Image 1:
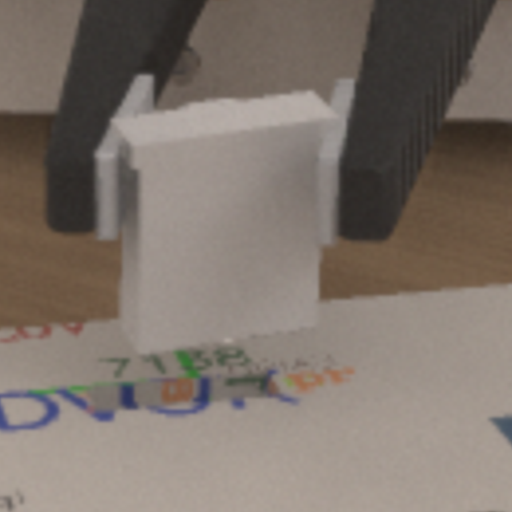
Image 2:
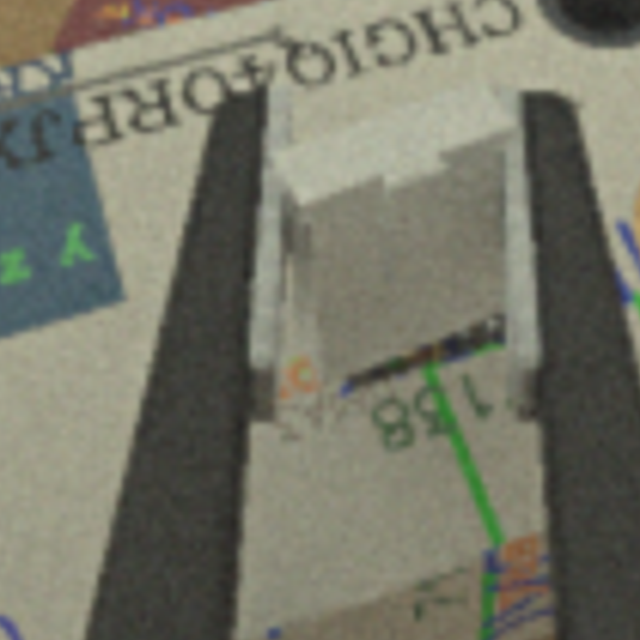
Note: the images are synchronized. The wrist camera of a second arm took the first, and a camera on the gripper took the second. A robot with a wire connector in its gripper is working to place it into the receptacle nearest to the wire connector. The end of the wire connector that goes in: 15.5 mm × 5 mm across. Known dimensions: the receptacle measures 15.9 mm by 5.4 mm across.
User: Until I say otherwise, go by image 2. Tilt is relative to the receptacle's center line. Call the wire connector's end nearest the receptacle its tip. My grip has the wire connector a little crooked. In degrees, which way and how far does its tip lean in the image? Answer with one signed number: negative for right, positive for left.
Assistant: -2°
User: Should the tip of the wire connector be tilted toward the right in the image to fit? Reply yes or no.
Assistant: no
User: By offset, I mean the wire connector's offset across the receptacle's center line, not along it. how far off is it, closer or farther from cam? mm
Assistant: closer, 2.8 mm
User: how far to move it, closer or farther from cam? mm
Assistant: farther, 2.8 mm
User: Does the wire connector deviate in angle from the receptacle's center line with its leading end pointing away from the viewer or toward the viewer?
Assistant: Toward
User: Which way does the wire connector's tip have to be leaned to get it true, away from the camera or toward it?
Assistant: Away
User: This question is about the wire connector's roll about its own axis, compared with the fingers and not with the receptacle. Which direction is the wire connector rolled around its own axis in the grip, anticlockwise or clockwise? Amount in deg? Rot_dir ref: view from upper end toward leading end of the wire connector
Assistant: 26° anticlockwise
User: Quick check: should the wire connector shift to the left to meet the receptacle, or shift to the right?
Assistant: It should shift to the right.
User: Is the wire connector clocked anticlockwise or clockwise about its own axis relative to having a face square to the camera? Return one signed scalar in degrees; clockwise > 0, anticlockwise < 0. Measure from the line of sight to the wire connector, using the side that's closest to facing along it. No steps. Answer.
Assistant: -24
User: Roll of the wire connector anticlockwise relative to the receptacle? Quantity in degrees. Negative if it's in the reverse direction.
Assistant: 6
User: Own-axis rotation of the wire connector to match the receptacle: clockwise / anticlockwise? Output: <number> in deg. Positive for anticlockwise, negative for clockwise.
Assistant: -6
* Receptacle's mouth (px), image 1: x=182, y=391
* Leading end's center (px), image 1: x=218, y=330
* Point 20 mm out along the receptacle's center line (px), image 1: x=182, y=162
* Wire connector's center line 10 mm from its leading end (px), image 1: x=221, y=222
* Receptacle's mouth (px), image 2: x=435, y=331
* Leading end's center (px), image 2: x=402, y=327
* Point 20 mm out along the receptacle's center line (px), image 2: x=438, y=169
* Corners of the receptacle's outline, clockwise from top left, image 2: x=330, y=332, x=513, y=275, x=539, y=329, x=351, y=391
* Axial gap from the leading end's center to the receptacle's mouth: 4.6 mm
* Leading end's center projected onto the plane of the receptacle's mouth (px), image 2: x=402, y=362
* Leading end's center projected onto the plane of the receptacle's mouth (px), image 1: x=217, y=380
